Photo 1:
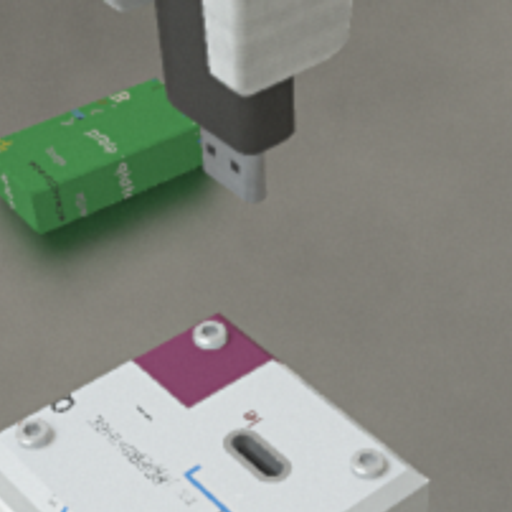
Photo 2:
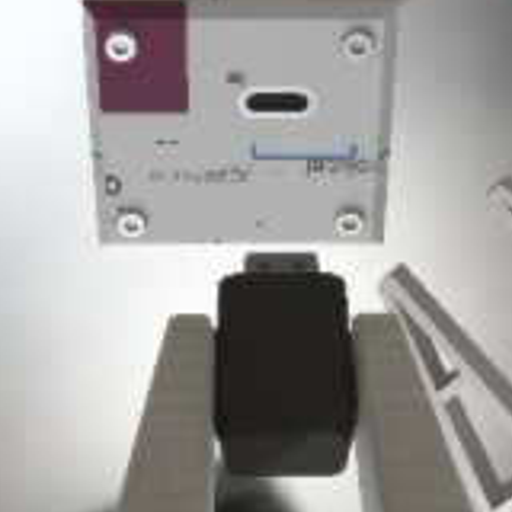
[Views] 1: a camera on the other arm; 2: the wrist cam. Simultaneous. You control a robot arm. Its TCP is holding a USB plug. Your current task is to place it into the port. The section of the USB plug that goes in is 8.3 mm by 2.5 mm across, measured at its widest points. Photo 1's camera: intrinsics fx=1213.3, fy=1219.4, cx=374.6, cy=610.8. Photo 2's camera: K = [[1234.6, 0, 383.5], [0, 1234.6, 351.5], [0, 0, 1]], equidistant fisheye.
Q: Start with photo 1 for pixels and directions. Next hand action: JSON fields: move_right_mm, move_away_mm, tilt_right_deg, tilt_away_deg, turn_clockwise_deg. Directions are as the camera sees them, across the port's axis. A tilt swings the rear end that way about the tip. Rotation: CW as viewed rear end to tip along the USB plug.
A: {"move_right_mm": -0.1, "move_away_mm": 0.1, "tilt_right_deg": 0, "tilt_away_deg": 0, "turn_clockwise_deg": 0}
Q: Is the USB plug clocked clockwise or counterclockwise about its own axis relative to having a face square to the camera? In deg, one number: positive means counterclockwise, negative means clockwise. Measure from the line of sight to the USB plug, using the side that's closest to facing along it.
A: 36
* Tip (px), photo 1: (235, 183)
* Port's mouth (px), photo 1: (257, 455)
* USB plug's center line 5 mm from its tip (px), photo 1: (231, 137)
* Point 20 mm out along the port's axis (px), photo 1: (246, 328)
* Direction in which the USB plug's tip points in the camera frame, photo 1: [-0.02, 0.60, 0.80]
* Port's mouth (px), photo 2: (277, 102)
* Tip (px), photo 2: (281, 258)
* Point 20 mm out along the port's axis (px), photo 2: (278, 175)
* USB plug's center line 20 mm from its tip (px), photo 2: (283, 372)
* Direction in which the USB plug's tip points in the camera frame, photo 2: [-0.08, -0.61, 0.79]
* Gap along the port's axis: 38 mm
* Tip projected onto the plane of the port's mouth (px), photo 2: (278, 103)
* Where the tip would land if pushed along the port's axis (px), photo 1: (257, 456)
